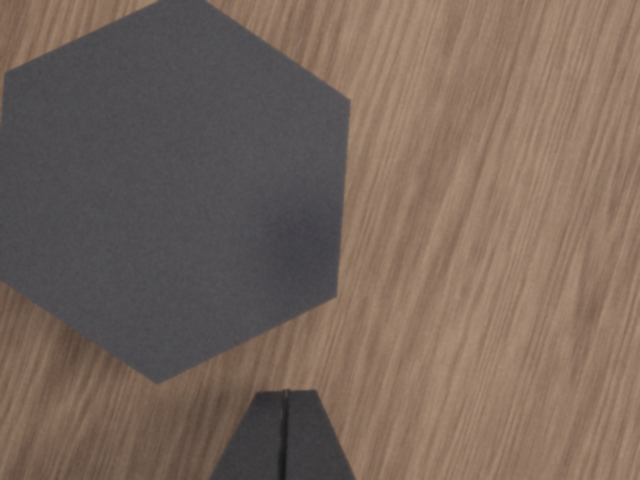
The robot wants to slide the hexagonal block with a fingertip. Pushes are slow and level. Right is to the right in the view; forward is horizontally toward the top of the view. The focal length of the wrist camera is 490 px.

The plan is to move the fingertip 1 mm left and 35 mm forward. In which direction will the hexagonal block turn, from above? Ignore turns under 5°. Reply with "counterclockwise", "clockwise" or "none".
counterclockwise

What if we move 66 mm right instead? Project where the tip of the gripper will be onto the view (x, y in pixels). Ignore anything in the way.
(562, 402)

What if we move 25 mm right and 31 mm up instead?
(424, 463)

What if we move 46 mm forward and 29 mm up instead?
(281, 202)

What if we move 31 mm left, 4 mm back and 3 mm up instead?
(153, 428)

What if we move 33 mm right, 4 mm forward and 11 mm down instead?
(413, 373)
